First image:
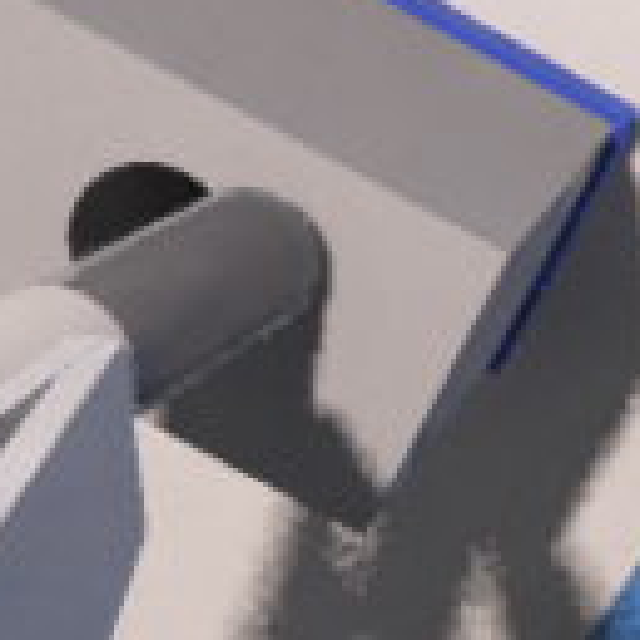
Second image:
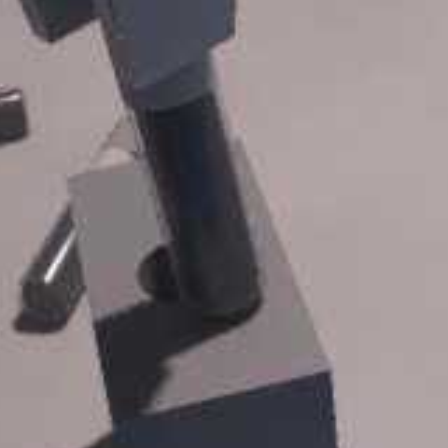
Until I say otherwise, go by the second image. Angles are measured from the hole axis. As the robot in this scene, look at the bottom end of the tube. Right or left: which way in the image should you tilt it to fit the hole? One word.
left

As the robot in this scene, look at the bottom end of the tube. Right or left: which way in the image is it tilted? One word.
right

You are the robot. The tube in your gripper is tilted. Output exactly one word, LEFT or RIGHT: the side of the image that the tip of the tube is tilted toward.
RIGHT

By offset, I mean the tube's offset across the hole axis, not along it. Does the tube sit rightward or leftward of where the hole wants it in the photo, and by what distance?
Rightward, 4.0 mm

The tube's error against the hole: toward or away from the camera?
Toward

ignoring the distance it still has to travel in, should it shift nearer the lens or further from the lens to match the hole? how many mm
further from the lens, 6.5 mm

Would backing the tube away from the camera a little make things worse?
No

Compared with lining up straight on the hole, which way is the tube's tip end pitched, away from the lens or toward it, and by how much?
Toward the lens, 7°

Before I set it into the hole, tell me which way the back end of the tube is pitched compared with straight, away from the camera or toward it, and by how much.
Away from the camera by 7°
